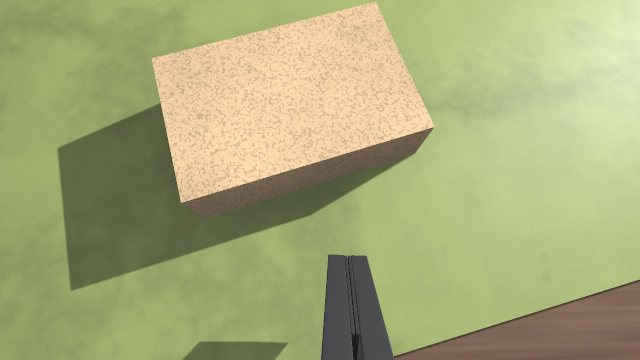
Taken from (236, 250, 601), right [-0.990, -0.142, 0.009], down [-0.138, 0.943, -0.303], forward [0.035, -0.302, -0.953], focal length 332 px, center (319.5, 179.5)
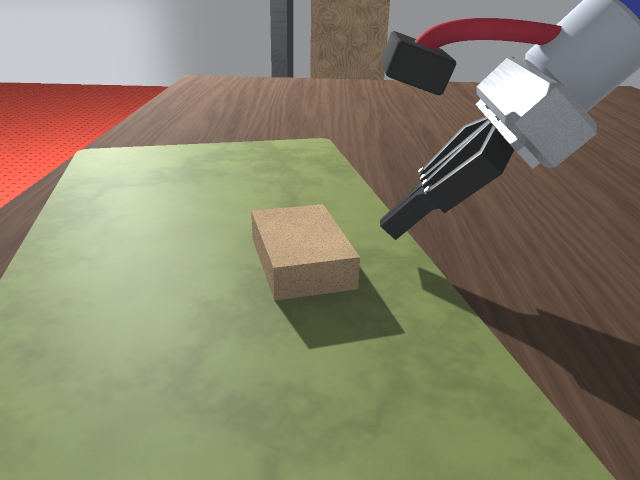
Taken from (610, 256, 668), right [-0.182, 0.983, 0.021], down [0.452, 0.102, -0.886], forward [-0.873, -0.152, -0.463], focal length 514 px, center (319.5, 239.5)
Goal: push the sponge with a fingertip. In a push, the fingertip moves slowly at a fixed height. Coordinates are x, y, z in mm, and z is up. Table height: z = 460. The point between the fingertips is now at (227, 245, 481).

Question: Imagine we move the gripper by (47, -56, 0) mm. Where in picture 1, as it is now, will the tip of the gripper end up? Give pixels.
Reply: (247, 115)

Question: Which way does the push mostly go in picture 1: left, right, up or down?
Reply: up

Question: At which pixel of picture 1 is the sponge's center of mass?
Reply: (291, 109)

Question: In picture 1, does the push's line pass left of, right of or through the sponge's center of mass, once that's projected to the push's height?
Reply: Left of it

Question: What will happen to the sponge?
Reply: It slides, and turns clockwise by about 30° (seen from above).
